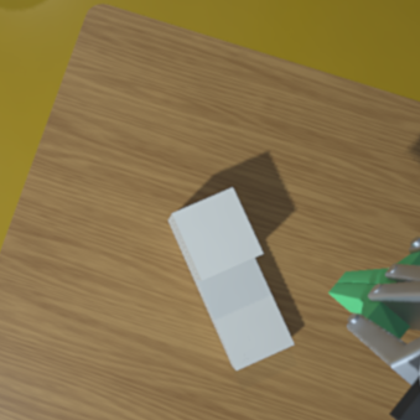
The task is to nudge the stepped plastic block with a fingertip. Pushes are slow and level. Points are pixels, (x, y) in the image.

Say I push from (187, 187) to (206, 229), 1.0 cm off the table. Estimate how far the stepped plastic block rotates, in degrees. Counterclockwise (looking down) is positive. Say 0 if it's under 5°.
0
